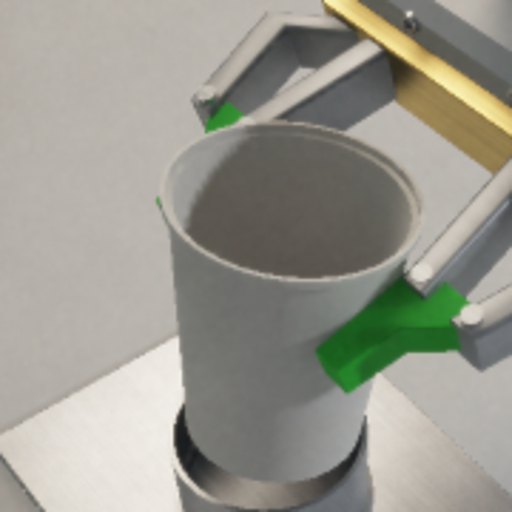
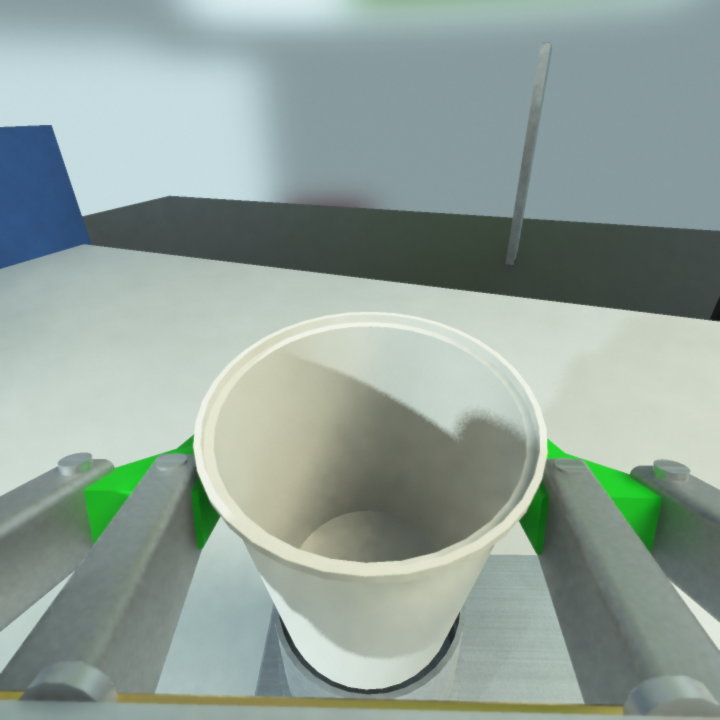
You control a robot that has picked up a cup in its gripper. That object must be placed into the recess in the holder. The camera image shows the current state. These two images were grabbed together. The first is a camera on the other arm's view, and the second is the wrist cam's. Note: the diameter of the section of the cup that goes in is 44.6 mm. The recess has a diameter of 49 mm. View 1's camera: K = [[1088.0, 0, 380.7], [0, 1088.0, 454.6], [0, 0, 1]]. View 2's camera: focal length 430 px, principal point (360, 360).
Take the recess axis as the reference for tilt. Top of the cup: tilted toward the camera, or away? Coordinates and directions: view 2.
Toward
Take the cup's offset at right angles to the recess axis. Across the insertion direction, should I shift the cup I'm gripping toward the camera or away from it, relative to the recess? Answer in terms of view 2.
I should shift it away from the camera.
